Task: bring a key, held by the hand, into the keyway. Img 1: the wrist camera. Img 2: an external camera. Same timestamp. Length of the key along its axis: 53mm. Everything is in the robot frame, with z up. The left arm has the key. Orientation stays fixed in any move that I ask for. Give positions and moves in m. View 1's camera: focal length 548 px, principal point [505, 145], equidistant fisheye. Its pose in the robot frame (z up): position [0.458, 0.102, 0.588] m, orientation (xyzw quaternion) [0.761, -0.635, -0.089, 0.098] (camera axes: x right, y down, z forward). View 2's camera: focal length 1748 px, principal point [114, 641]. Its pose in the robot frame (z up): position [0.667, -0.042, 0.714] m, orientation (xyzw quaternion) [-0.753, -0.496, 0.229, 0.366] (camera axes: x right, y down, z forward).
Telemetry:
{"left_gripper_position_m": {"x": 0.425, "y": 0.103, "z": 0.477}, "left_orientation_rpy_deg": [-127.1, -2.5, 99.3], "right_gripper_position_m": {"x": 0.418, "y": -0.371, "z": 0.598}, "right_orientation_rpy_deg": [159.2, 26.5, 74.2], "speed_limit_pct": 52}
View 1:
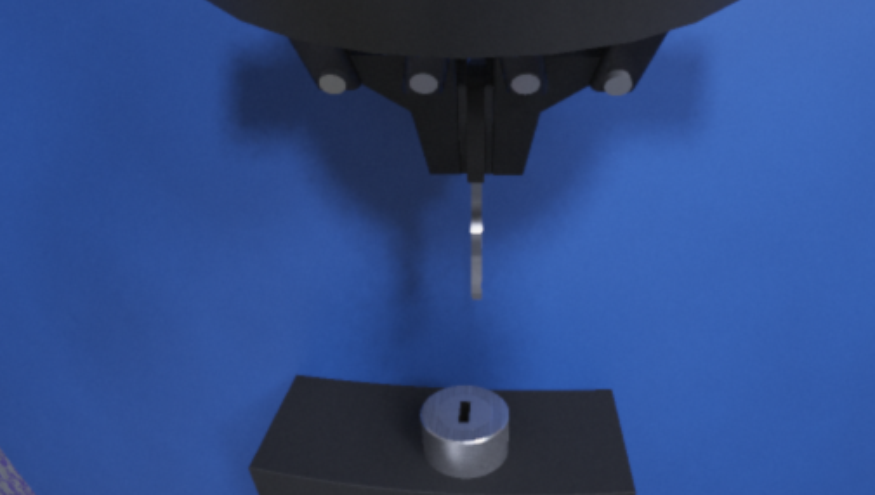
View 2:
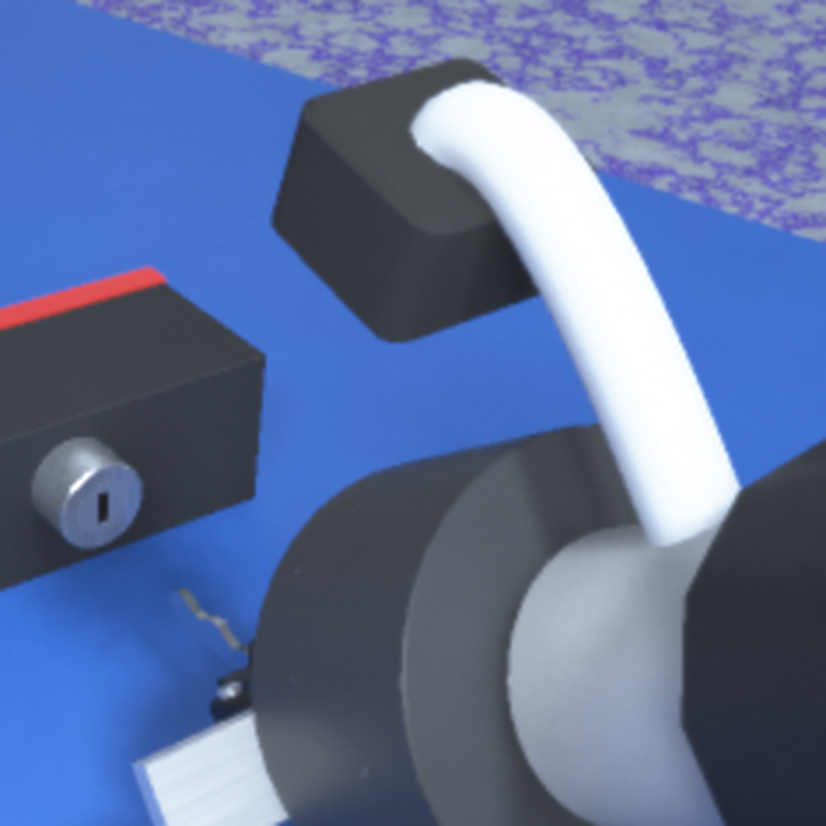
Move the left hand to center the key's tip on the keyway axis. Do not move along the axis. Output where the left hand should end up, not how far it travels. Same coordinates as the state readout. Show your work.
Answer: Now at {"x": 0.425, "y": 0.103, "z": 0.477}
Move by {"x": -0.001, "y": 0.003, "z": 0.002}
x: 0.425 - 0.001 = 0.424
y: 0.103 + 0.003 = 0.106
z: 0.477 + 0.002 = 0.479
=> {"x": 0.424, "y": 0.106, "z": 0.479}
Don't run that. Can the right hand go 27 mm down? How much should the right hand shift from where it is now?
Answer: {"x": 0.000, "y": 0.000, "z": -0.027}
